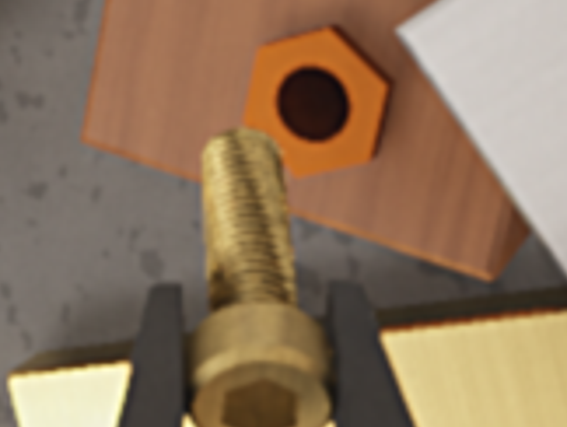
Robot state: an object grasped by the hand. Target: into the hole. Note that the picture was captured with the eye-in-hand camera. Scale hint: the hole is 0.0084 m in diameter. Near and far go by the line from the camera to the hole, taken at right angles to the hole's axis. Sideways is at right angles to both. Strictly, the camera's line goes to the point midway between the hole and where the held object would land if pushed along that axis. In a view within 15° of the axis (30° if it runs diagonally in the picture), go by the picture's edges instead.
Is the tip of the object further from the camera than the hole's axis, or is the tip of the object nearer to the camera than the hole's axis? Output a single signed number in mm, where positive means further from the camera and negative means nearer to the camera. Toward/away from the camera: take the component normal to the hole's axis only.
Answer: 4
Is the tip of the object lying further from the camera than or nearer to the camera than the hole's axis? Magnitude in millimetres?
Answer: 4 mm further
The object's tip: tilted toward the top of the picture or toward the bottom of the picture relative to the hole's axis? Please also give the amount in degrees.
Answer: 32 degrees up
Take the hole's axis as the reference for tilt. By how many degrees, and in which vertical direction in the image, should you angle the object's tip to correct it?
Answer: 32° down
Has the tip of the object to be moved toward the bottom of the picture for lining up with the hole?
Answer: no
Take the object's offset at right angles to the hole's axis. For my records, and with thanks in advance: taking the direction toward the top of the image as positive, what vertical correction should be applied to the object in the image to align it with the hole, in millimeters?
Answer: +1 mm
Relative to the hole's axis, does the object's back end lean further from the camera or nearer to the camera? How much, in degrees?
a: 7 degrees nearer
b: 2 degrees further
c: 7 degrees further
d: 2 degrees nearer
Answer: a
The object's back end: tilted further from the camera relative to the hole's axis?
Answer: no
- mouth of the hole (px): [312, 104]
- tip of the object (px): [242, 157]
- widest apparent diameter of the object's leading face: 78 px
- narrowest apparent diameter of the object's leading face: 62 px
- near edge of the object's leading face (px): [272, 136]
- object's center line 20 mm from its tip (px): [252, 295]
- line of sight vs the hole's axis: 23 degrees
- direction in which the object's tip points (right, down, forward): [0.00, -0.53, 0.85]
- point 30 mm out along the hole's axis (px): [197, 173]
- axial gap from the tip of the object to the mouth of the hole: 13 mm
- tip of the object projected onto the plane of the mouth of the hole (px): [288, 129]
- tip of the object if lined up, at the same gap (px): [268, 131]
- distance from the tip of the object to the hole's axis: 4 mm
